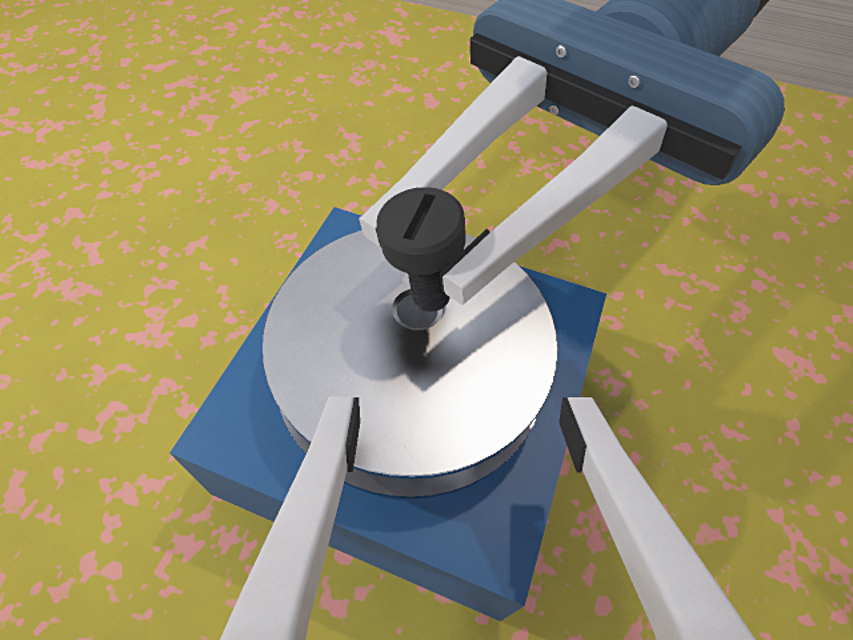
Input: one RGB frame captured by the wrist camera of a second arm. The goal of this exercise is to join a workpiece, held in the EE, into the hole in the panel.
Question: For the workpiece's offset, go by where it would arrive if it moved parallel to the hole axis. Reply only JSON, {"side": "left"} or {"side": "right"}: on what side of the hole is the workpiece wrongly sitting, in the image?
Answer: {"side": "right"}
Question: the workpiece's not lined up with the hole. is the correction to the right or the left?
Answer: to the left
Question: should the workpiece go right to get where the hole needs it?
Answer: no
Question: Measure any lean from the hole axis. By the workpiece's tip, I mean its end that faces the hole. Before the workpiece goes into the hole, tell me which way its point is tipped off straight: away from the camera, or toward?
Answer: Away
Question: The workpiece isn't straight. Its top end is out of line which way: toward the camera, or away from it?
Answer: toward
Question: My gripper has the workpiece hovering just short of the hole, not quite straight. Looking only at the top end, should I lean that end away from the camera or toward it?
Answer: Away from the camera.
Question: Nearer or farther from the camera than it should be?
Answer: farther
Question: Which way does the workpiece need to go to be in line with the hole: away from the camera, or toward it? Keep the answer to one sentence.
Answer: It needs to go toward the camera.
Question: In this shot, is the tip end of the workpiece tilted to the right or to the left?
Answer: It's tilted to the right.
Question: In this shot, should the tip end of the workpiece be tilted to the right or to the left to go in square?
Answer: It should be tilted to the left.
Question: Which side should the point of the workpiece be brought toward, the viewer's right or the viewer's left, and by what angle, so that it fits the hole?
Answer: The viewer's left, 8°
